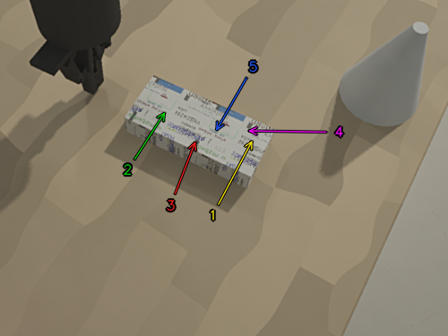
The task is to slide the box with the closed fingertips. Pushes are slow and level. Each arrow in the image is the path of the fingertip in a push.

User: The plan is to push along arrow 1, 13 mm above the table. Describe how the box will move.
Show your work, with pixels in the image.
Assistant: The push goes from (218, 204) to (251, 141).
In the image, it goes mostly up.
The center of mass is at (198, 130).
The push's line passes right of the center of mass.
Pushing up, right of the center of mass, turns it counterclockwise.
Answer: It slides, and turns counterclockwise by about 35° (seen from above).
